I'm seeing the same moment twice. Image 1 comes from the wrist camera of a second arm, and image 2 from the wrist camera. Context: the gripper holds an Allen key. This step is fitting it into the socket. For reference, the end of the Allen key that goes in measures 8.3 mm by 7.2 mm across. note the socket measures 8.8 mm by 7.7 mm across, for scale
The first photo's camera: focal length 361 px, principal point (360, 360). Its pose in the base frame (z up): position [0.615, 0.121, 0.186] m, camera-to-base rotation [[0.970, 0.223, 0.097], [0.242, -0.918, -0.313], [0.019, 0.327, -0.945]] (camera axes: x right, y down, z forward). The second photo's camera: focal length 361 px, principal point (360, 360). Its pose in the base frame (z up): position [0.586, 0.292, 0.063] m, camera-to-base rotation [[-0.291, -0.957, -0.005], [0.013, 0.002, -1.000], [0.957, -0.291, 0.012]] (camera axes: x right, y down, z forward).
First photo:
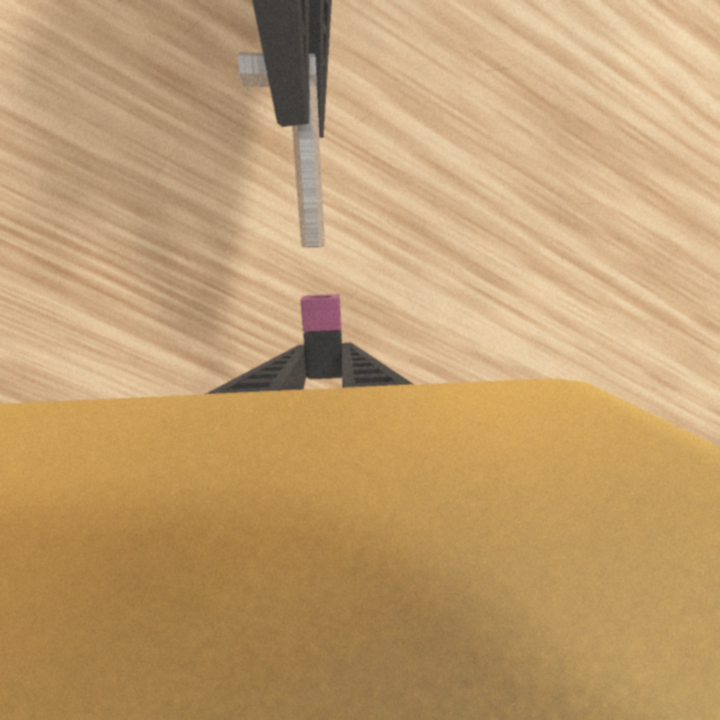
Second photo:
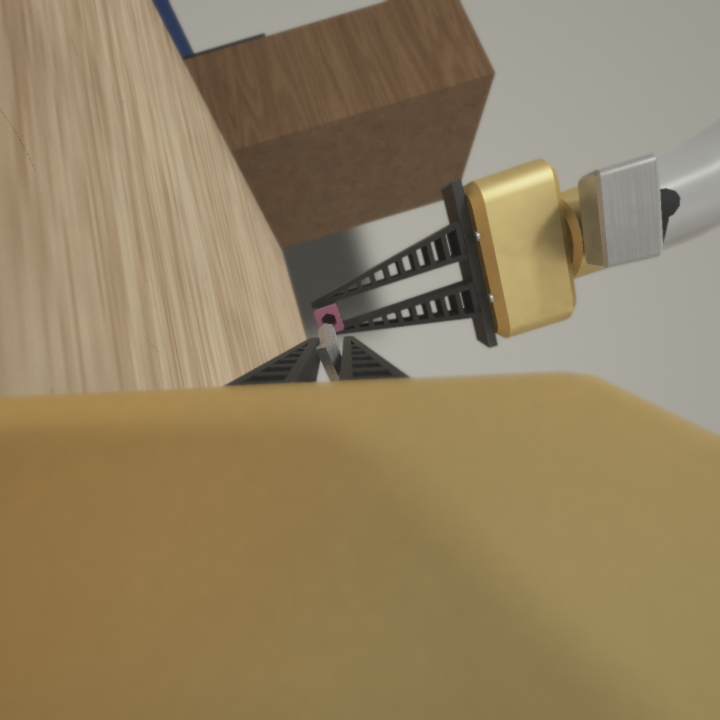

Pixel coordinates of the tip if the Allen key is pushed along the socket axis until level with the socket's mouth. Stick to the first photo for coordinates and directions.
(316, 296)

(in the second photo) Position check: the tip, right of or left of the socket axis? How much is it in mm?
left, 0.6 mm

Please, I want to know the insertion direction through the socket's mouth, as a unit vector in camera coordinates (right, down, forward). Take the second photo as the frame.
[-0.06, -0.27, 0.96]

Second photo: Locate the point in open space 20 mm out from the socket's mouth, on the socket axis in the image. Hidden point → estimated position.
(328, 327)

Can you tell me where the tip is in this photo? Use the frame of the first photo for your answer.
(313, 247)

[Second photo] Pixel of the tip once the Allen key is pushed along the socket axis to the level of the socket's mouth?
(327, 324)

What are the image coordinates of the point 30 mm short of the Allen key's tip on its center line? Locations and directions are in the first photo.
(306, 148)

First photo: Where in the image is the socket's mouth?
(320, 296)

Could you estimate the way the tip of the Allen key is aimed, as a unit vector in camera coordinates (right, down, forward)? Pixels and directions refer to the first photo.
[0.02, 0.94, 0.35]

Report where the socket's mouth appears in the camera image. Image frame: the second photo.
(328, 321)

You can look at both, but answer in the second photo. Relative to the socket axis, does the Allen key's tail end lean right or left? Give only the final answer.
right

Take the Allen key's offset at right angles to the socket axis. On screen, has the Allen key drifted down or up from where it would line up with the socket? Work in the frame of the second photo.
Down

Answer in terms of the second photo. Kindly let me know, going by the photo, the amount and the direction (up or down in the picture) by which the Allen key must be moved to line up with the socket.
Up, 2.0 mm

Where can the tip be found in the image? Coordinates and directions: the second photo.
(327, 330)

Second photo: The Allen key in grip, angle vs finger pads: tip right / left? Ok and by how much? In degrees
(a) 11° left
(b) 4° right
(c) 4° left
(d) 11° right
c
